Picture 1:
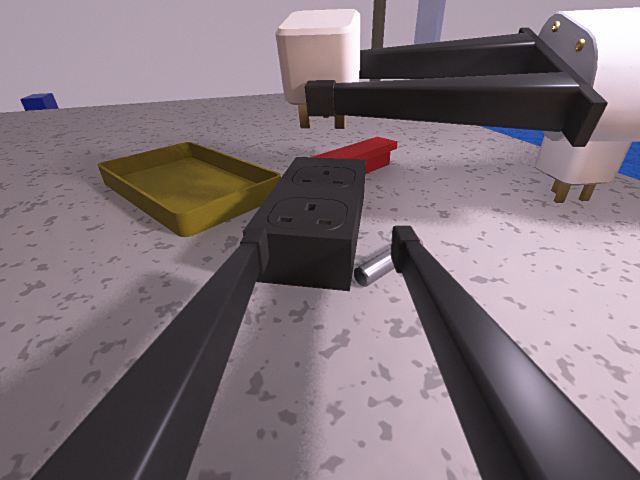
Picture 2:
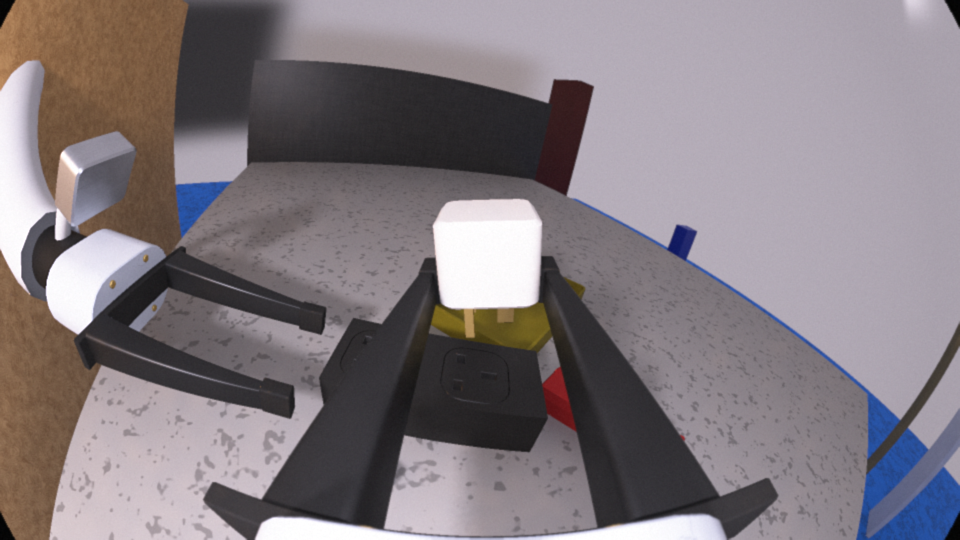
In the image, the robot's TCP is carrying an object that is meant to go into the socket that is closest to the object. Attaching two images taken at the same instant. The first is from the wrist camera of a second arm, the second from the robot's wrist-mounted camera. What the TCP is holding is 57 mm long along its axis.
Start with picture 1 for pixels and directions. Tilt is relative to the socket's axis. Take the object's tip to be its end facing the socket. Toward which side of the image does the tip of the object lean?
Right

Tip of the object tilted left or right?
Right

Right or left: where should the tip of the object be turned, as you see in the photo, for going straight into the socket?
left

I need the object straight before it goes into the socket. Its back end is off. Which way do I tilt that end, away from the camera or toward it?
Away from the camera.

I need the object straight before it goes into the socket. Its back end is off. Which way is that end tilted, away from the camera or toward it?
Toward the camera.

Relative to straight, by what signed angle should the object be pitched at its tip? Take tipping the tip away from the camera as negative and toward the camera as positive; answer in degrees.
+13°
